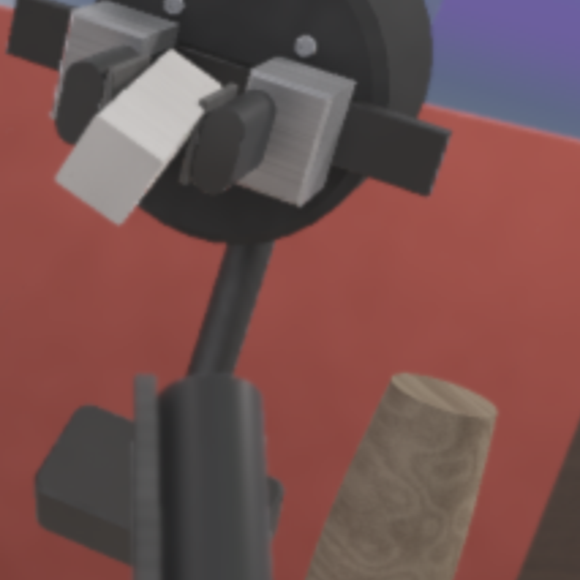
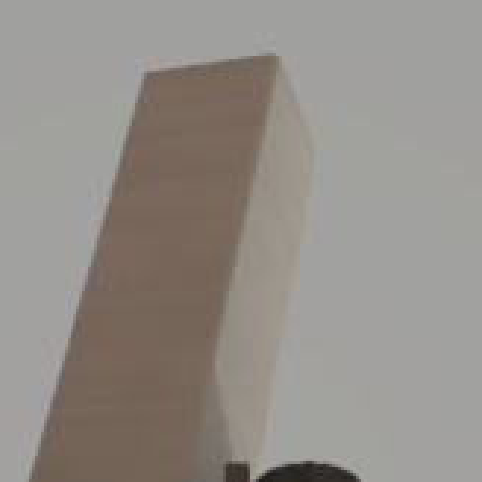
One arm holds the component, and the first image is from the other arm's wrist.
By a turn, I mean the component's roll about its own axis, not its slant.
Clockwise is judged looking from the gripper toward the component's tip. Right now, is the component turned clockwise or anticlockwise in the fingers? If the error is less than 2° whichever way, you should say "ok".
anticlockwise

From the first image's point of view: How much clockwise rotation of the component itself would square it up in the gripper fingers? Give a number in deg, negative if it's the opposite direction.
-19

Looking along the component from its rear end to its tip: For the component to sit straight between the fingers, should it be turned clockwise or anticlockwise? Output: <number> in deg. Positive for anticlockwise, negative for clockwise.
-19

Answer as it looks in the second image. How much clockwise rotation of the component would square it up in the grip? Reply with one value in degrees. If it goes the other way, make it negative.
19
